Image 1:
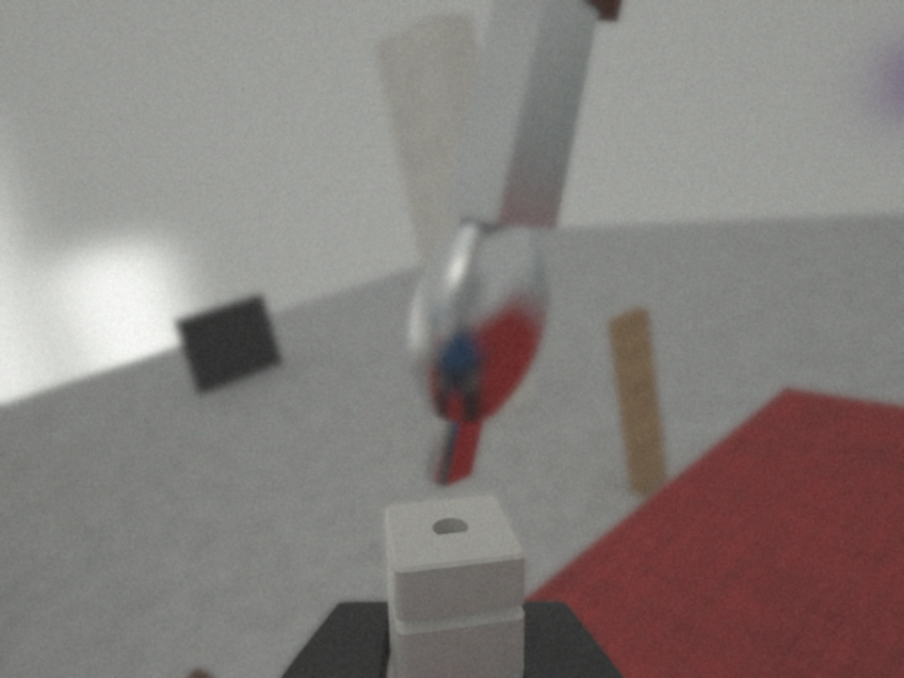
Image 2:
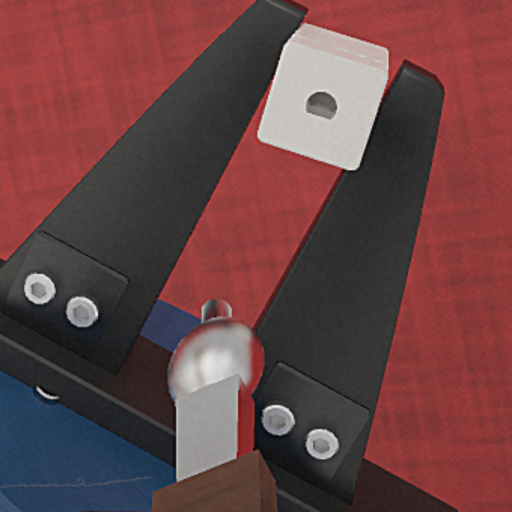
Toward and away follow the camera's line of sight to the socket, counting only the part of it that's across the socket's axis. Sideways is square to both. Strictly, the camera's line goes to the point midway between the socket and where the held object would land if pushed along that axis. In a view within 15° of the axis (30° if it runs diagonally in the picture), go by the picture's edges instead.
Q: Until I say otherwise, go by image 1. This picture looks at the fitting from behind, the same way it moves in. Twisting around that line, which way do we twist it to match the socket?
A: Clockwise.
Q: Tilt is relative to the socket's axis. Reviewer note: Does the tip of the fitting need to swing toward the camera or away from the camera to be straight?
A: The tip needs to swing 2° toward the camera.
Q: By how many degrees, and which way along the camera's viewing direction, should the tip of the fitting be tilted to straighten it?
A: 2° toward the camera
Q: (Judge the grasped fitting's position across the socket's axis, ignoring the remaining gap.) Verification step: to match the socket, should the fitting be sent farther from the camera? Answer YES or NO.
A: YES
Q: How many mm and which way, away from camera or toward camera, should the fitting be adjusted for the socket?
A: 25.3 mm away from the camera.
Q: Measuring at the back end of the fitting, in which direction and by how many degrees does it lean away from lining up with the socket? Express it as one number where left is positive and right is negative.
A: -12°
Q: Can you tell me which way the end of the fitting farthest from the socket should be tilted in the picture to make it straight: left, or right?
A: Left
